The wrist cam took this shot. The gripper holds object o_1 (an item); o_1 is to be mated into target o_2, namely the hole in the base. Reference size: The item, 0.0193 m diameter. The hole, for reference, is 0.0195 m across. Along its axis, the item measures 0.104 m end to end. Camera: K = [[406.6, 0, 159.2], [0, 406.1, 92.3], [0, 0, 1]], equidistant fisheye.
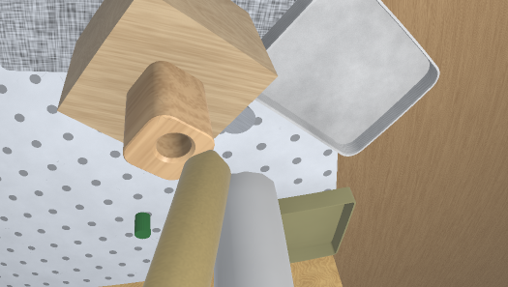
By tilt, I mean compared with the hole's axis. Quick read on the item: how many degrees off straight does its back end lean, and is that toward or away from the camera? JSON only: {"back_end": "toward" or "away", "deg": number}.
{"back_end": "toward", "deg": 10}
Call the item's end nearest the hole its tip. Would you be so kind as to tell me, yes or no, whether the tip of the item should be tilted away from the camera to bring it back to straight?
No
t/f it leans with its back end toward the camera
true
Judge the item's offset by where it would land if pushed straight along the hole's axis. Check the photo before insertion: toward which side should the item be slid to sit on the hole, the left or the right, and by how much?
The left, 17.1 mm
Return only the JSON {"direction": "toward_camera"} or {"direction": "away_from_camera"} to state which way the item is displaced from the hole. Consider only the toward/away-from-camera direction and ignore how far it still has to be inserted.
{"direction": "toward_camera"}
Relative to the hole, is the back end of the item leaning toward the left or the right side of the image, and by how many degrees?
Toward the left side, 15 degrees
